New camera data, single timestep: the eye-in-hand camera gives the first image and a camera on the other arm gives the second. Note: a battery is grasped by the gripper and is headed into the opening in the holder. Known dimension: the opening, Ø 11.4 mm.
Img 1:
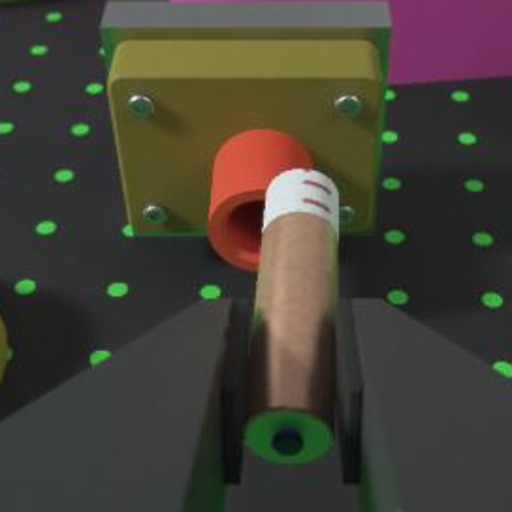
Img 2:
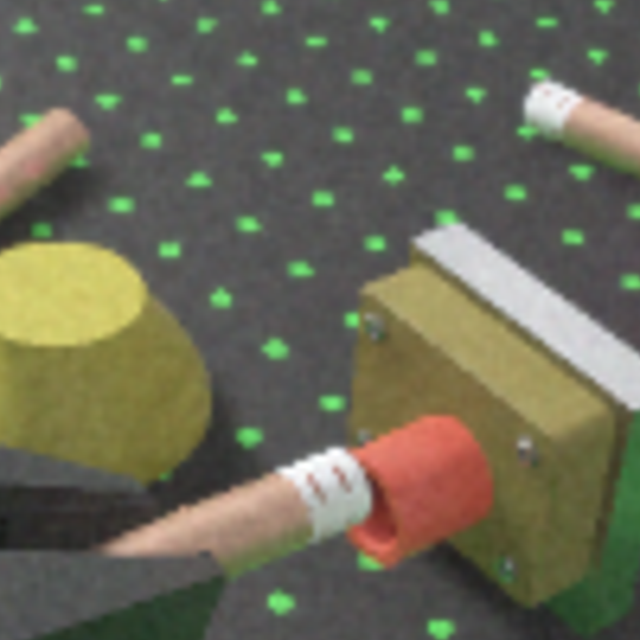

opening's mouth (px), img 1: (261, 232)
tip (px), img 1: (302, 197)
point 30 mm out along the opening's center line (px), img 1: (256, 369)
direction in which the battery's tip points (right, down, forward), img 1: [0.05, -0.72, 0.69]
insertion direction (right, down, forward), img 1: [0.00, -0.72, 0.69]
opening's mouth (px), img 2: (367, 510)
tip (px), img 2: (350, 484)
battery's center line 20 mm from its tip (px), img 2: (225, 537)
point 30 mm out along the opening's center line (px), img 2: (196, 592)
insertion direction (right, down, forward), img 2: [0.77, -0.37, 0.51]
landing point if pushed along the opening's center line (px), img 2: (404, 459)
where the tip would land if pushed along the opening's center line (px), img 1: (302, 158)
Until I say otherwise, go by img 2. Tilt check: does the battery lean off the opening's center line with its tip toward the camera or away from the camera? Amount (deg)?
toward, 2°
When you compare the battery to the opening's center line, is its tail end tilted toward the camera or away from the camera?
away
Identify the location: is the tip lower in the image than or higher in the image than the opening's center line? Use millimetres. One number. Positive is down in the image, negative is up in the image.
-4.3
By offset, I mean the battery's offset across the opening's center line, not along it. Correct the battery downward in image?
Yes
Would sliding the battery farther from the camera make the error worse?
No
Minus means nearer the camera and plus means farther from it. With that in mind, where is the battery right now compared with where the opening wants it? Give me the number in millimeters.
-15.4 mm
